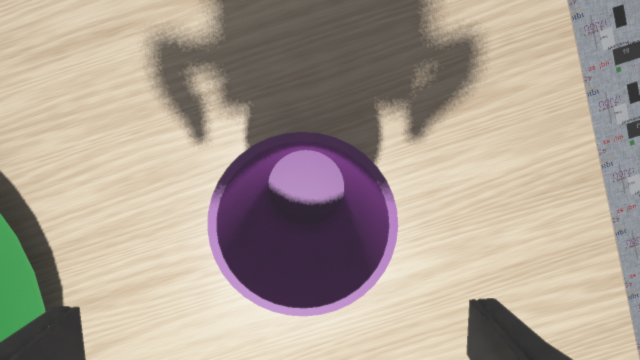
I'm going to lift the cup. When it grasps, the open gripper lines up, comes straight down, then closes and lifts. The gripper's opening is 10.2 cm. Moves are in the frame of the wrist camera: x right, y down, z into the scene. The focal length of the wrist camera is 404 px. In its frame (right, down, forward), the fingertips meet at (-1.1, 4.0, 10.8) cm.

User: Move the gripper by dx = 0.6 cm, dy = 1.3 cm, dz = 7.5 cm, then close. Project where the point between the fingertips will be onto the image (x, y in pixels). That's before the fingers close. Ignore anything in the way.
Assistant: (307, 296)

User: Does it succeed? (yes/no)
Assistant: no
